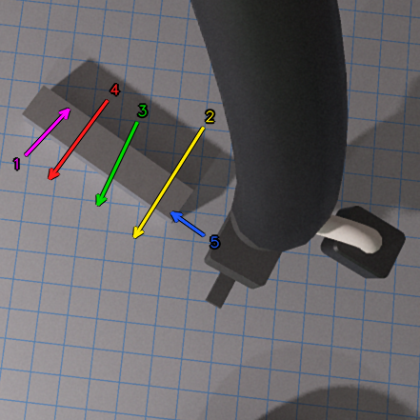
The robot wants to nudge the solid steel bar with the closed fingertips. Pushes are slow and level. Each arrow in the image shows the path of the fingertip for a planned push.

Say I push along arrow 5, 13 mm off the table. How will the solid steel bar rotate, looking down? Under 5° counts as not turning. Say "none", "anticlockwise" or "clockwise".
none
